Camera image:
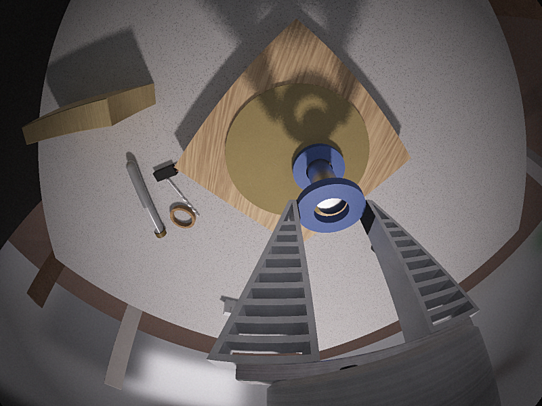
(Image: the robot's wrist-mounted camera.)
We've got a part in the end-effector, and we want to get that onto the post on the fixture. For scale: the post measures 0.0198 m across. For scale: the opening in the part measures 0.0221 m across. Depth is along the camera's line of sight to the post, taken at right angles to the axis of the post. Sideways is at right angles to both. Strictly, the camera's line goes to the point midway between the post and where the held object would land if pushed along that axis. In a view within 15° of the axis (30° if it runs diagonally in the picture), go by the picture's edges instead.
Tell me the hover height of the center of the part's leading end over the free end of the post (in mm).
3.4
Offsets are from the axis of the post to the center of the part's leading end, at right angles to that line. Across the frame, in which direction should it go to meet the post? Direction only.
right
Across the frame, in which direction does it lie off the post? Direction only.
left
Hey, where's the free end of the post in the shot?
(332, 202)
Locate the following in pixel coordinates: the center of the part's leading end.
(330, 204)
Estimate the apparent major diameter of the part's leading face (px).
68
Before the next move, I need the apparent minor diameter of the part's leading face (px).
47
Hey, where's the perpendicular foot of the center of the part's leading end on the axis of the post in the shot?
(333, 205)
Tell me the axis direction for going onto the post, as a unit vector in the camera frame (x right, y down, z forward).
[0.00, -0.60, 0.80]
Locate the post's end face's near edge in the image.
(327, 190)
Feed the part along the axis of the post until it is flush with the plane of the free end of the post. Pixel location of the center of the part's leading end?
(329, 201)
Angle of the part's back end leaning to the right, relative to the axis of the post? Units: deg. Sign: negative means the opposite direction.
-6.1
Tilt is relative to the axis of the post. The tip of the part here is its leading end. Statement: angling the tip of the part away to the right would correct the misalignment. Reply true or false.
false
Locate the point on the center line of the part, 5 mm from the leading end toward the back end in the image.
(331, 210)
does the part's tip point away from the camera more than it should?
no
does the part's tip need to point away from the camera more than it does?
yes
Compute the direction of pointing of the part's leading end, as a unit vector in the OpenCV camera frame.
[0.05, -0.71, 0.70]
